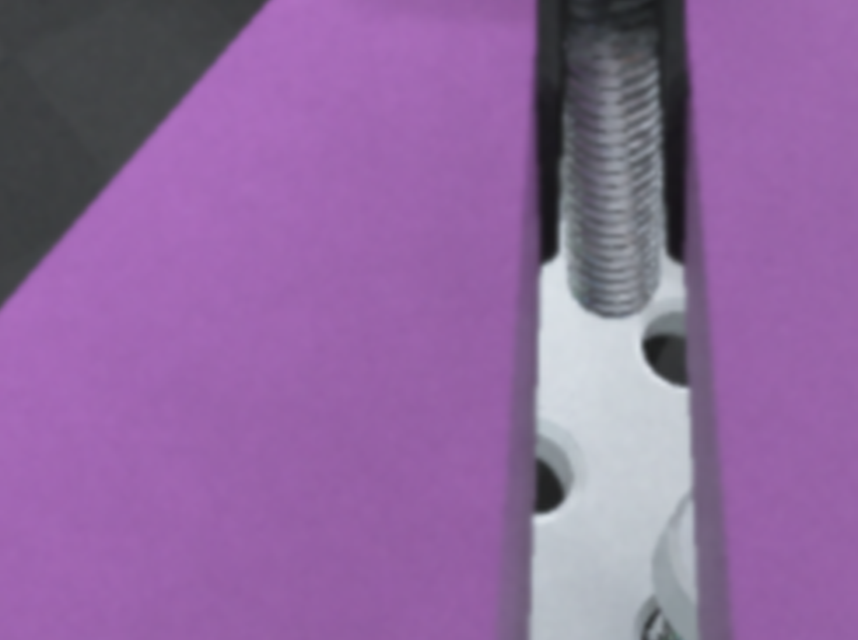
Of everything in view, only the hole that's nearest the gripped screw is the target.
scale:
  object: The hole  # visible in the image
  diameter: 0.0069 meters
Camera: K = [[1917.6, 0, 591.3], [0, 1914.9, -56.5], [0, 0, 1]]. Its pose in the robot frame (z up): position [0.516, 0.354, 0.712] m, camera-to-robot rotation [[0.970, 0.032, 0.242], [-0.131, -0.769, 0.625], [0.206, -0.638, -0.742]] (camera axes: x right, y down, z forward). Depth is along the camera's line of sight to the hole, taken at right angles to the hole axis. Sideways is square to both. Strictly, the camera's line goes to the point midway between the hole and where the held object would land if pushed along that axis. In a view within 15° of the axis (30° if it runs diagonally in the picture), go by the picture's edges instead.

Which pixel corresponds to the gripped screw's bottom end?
(613, 280)
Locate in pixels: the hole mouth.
(531, 468)
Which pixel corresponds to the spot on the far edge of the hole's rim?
(547, 430)
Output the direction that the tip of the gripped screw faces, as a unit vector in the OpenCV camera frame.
[0.01, 0.64, 0.77]
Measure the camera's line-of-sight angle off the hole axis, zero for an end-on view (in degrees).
27 deg
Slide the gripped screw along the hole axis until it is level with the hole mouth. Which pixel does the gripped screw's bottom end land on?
(518, 504)
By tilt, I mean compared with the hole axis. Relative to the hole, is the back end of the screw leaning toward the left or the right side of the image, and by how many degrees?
Toward the left side, 11 degrees
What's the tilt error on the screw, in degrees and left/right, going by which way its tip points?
11° right
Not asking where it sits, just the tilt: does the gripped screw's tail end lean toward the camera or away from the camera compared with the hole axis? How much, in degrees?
toward, 5 deg
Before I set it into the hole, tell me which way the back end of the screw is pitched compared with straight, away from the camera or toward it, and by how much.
Toward the camera by 5°
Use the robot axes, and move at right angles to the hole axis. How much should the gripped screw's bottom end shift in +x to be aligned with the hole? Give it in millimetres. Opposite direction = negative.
1
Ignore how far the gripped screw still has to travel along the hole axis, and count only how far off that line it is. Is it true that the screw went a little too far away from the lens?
No
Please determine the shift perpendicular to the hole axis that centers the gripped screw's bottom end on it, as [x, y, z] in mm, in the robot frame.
[1.3, 2.8, 0.0]
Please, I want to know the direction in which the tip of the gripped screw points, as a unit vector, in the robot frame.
[0.22, -0.01, -0.98]
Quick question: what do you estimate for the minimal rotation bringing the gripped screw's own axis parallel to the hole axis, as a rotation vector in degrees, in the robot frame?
[1, 13, 0]
